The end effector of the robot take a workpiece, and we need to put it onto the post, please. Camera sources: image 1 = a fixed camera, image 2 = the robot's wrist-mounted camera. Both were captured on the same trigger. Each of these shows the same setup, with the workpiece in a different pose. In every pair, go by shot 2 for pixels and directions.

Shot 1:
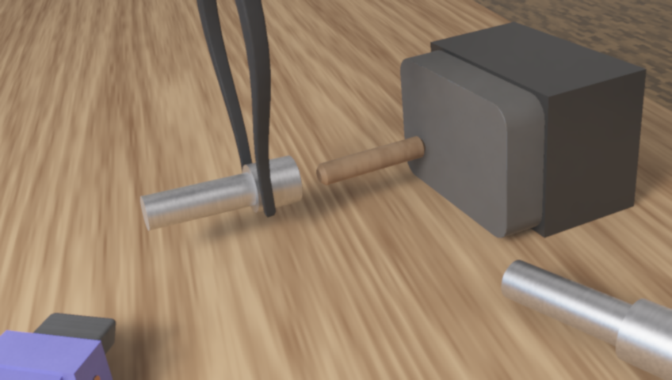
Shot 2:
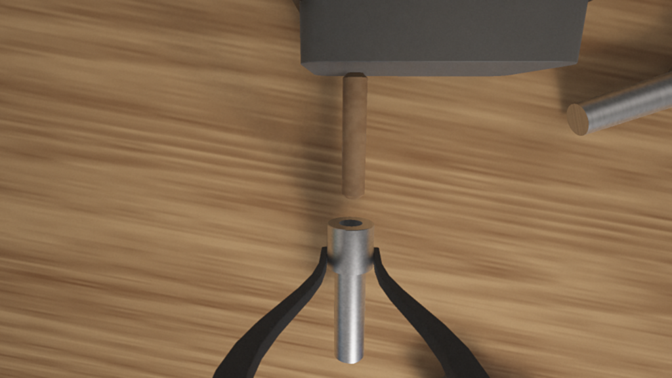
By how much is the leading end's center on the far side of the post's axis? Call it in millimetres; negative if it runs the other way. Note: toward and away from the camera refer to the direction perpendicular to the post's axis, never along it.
-2

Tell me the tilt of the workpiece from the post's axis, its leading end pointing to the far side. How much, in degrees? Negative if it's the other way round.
3
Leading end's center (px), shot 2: (350, 222)
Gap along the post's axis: 11 mm

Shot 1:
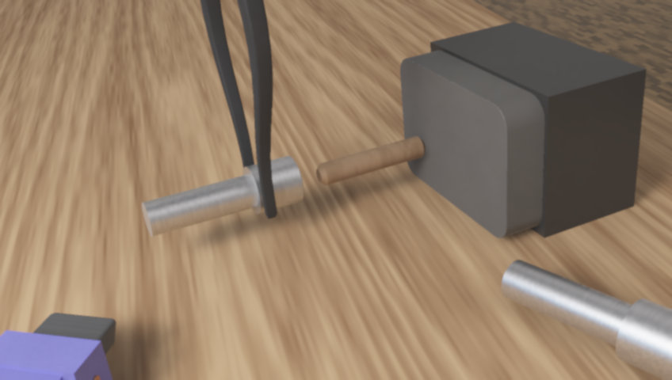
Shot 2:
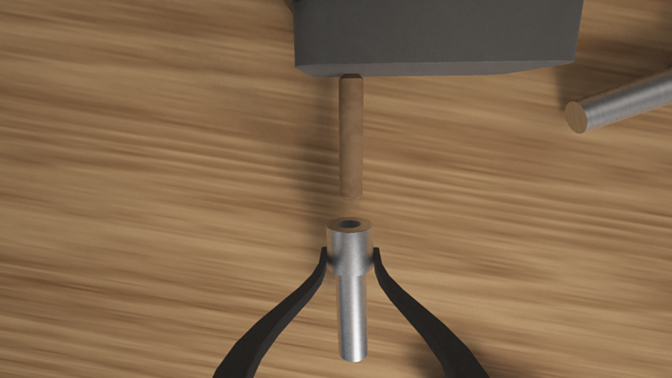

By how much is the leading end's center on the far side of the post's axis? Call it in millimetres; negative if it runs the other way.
-2

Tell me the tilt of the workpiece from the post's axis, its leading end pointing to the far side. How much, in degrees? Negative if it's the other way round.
2
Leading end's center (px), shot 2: (349, 224)
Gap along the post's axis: 11 mm

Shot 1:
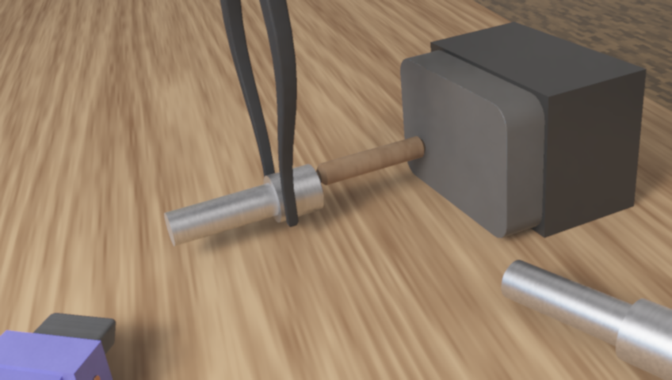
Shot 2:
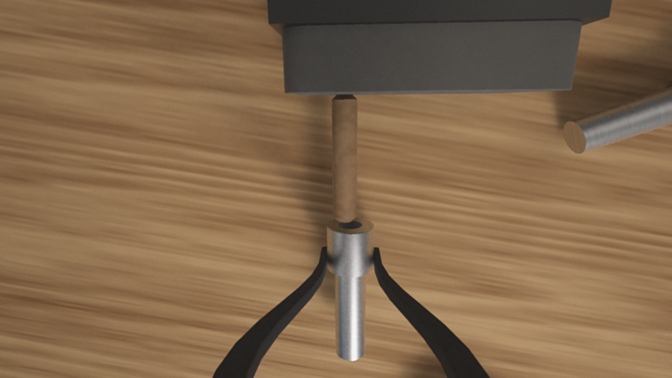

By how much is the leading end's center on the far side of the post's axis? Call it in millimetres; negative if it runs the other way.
3

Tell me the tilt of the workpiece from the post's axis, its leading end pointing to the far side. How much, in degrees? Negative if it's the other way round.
0
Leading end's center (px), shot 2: (350, 224)
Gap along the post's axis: 3 mm
